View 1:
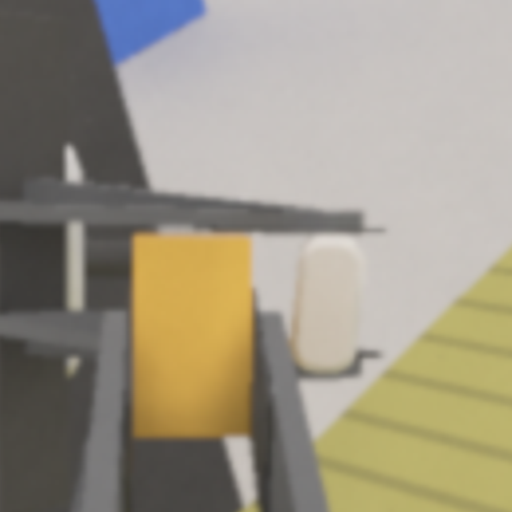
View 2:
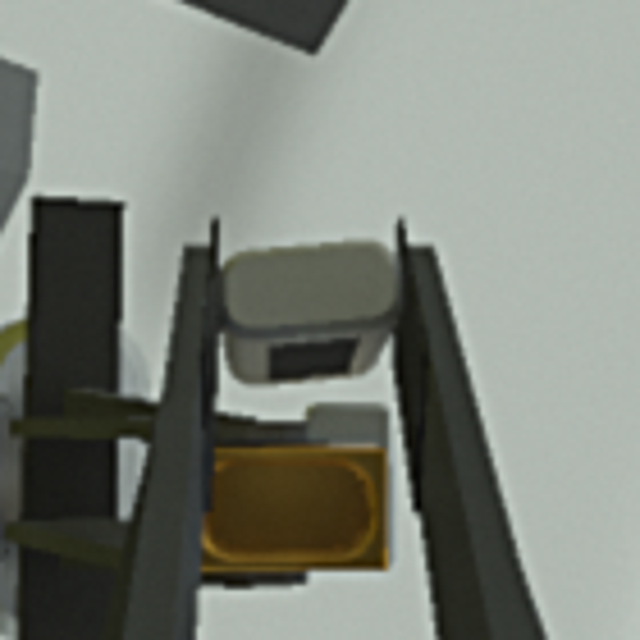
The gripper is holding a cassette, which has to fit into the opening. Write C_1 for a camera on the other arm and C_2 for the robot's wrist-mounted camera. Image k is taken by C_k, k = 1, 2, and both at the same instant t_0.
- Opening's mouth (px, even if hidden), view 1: (188, 320)
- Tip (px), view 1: (327, 305)
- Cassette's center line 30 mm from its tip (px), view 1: (325, 292)
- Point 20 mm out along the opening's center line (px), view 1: (185, 309)
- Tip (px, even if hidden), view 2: (302, 345)
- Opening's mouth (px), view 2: (286, 510)
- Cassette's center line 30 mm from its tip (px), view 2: (308, 302)
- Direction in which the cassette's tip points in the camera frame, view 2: [-0.01, 0.29, 0.96]
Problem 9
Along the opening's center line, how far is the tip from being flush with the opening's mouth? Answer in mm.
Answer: Unclear from this far: about 0 to 10 mm. A closer look would help.
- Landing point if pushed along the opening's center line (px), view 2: (302, 346)
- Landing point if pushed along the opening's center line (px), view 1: (328, 306)
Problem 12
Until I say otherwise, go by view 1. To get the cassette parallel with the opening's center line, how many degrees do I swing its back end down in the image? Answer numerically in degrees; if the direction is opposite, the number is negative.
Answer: 0
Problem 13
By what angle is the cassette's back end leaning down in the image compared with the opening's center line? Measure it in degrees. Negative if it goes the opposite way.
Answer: 0
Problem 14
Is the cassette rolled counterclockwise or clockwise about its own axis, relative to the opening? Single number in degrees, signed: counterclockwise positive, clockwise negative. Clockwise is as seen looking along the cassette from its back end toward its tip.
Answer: +6
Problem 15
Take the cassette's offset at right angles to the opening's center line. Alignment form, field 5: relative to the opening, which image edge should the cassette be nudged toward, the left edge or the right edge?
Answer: Left edge
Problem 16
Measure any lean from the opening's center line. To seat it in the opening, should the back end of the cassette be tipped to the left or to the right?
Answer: left
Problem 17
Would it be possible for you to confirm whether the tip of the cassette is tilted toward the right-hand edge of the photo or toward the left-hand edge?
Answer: It is tilted toward the left-hand edge.
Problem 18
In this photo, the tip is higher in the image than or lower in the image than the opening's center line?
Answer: Higher
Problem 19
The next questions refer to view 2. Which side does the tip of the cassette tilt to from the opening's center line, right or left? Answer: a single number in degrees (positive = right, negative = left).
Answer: 0
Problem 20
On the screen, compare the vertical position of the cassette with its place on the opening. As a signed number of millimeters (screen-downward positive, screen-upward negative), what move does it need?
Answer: +24 mm
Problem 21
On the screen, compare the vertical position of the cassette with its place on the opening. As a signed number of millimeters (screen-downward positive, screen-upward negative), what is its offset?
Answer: -24 mm
